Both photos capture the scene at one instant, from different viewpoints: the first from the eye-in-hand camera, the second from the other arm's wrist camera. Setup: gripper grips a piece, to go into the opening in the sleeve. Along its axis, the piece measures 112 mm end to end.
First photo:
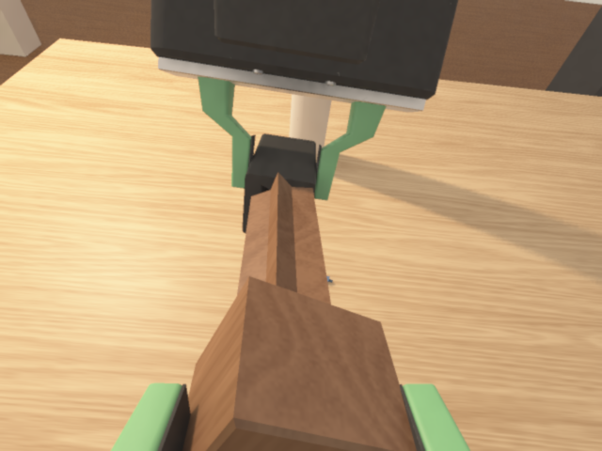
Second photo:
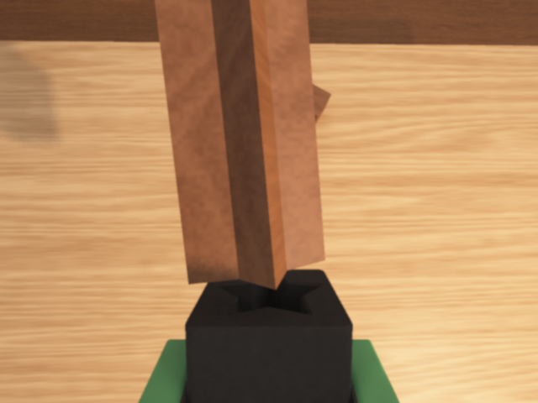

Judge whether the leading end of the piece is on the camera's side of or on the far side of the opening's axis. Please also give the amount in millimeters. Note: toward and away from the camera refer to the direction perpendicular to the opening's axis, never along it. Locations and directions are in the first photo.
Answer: camera's side, 12.1 mm
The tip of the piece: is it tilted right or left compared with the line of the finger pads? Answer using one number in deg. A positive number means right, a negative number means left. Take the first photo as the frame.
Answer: -2.2
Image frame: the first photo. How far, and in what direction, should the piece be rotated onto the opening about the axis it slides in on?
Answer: 20.5 degrees counterclockwise
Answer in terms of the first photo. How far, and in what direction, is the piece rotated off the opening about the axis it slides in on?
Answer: 20.5 degrees clockwise
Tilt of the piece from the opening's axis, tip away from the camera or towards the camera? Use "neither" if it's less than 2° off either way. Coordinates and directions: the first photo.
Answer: neither
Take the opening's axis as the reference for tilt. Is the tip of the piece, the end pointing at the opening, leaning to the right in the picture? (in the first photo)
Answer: No
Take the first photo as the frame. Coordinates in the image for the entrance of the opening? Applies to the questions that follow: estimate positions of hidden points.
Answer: (277, 209)
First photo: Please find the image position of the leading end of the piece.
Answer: (283, 200)
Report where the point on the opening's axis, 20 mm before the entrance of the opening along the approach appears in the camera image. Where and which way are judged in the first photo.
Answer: (272, 231)
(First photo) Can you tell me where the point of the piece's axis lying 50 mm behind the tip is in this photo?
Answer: (284, 273)
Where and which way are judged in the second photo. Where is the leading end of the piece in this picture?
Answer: (255, 265)
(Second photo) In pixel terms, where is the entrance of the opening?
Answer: (269, 291)
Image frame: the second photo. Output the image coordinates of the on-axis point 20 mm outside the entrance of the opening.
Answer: (269, 215)
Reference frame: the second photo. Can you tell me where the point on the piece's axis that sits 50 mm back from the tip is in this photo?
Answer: (232, 26)
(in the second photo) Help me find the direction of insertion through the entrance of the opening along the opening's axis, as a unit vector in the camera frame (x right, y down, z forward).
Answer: [0.00, 0.99, 0.10]
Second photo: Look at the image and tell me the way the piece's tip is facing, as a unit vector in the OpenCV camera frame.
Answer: [0.09, 0.99, 0.10]
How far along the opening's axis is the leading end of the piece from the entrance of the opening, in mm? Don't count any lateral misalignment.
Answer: 10.8 mm
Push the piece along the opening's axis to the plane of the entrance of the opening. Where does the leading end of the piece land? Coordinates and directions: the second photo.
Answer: (256, 312)
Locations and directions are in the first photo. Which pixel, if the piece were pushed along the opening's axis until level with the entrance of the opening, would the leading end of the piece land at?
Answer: (285, 190)
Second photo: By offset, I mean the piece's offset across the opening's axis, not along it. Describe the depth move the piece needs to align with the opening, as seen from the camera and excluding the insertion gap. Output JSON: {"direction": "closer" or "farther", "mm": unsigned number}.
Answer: {"direction": "farther", "mm": 11.9}
